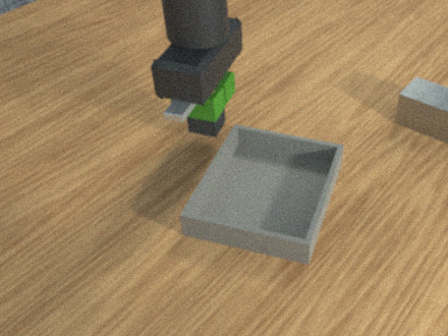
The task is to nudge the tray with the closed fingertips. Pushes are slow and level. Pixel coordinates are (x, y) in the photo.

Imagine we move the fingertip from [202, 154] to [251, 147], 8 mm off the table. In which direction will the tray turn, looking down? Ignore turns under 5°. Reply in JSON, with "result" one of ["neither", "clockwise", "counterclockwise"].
{"result": "clockwise"}
